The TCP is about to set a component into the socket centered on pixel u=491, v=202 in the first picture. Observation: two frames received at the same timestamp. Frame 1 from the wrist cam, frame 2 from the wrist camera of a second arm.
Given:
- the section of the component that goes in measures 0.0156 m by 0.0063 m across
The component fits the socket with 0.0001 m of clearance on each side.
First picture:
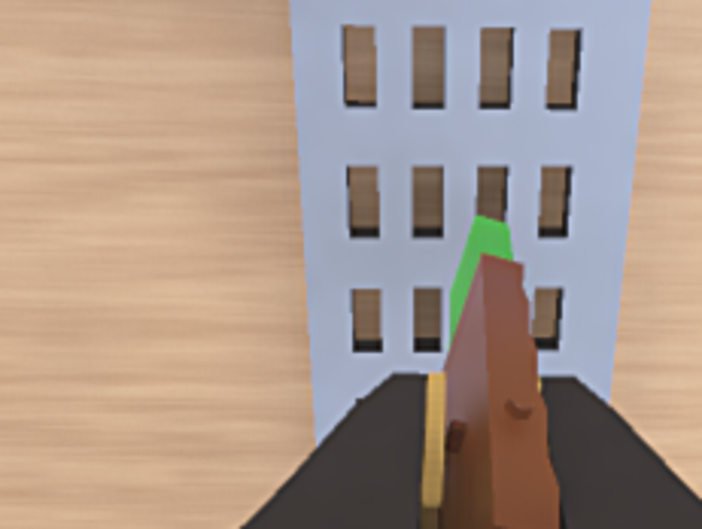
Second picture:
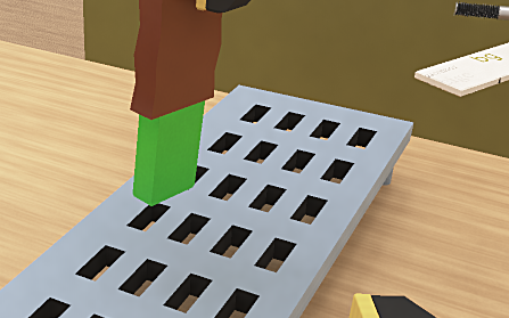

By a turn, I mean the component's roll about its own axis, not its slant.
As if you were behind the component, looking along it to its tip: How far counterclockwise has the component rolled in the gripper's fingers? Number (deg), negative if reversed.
-15
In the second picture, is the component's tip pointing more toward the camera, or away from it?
away
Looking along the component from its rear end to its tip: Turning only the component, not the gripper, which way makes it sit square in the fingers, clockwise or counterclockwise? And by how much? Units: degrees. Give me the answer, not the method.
counterclockwise, 15°
